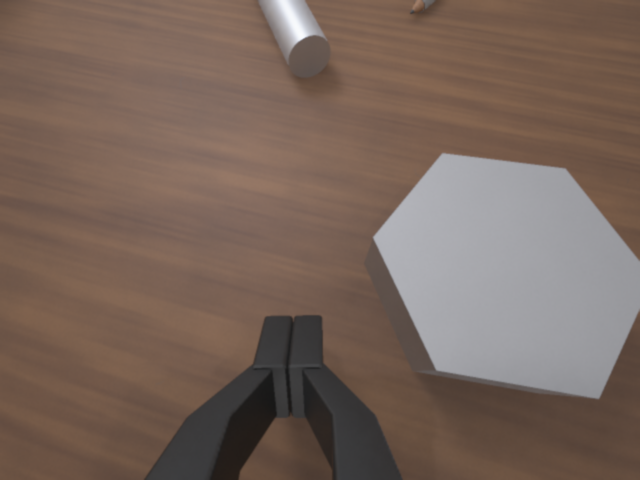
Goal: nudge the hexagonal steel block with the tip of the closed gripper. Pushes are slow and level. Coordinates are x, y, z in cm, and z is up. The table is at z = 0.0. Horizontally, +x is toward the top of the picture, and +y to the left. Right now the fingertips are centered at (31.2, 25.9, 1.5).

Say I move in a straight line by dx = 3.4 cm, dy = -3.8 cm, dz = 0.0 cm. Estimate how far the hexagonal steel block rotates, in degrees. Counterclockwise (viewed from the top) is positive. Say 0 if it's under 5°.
-10

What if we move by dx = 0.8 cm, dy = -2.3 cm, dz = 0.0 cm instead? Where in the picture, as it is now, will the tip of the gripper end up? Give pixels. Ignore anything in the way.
(361, 315)

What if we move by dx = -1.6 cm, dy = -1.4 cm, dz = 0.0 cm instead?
(338, 390)

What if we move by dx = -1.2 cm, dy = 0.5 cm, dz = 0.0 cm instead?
(279, 377)

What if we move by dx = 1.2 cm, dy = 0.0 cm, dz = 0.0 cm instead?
(295, 304)

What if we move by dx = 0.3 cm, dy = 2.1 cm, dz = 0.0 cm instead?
(235, 328)
